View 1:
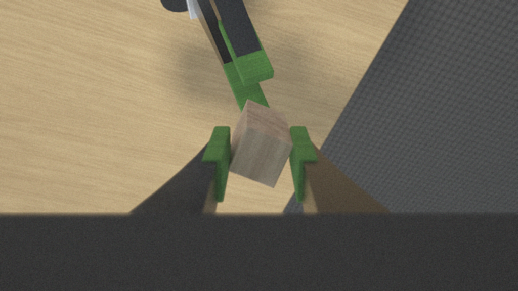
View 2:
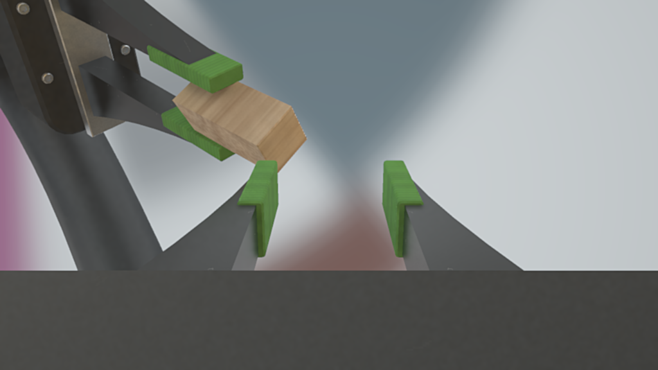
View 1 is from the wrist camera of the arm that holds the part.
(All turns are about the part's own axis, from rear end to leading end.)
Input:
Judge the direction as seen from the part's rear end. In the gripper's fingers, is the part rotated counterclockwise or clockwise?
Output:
Clockwise
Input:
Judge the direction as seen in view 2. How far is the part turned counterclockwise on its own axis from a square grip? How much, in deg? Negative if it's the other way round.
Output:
+23
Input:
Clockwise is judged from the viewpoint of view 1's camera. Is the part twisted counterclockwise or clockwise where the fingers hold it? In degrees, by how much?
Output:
Clockwise, 23°
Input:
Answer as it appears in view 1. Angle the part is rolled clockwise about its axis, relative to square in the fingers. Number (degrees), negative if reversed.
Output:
+23
